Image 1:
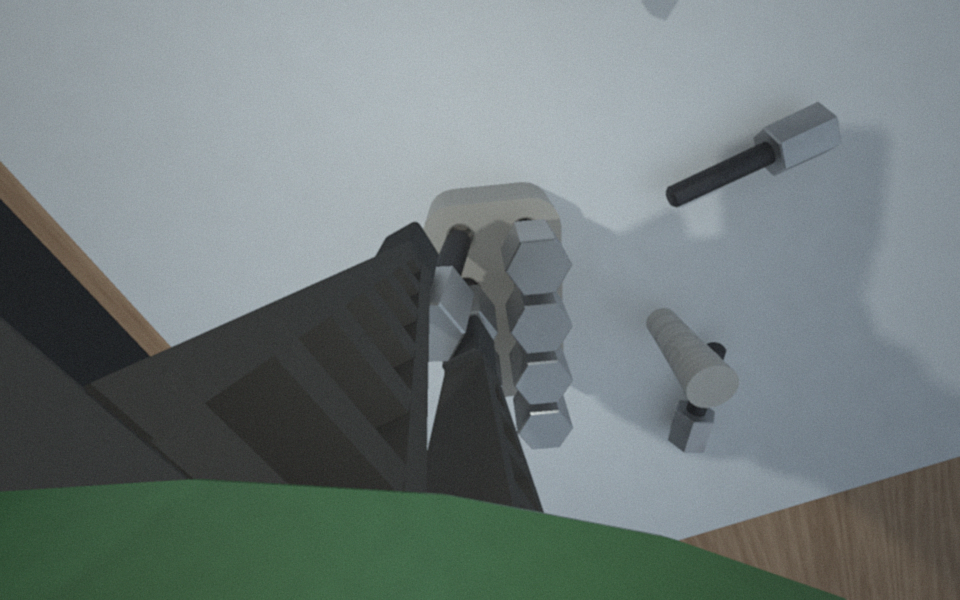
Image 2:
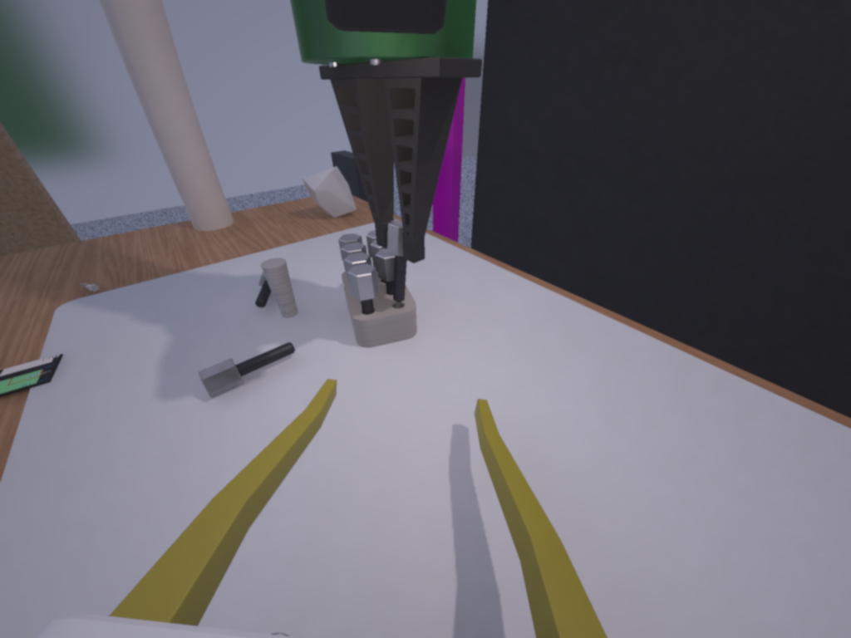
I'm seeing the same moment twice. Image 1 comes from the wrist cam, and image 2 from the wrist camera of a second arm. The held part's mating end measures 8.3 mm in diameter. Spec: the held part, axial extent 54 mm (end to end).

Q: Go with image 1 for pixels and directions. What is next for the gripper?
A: Tilt the held part's back end 7 degrees to the right and 4 degrees nearer to the camera, pivoting on its tip. Shift the held part 0.6 mm to the right. Then push it straight in.

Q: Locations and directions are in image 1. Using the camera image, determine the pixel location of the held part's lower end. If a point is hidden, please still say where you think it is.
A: (458, 240)

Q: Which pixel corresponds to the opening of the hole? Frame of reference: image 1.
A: (460, 237)

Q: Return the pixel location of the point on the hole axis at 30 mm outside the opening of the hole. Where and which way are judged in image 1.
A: (458, 273)

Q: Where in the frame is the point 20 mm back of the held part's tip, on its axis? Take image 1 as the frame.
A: (448, 267)

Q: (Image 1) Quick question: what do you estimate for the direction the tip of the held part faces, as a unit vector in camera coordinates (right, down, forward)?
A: [0.10, -0.50, 0.86]

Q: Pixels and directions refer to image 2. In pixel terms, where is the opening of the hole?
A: (398, 304)

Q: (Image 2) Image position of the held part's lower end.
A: (398, 300)

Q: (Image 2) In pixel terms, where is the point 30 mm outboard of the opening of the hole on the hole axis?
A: (395, 266)

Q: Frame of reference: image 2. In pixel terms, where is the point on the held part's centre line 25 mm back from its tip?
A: (400, 267)

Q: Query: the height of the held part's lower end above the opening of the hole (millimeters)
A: 4.0

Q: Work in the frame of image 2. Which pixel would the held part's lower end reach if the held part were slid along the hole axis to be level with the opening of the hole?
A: (399, 305)

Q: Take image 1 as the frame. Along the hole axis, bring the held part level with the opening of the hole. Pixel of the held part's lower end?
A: (459, 236)
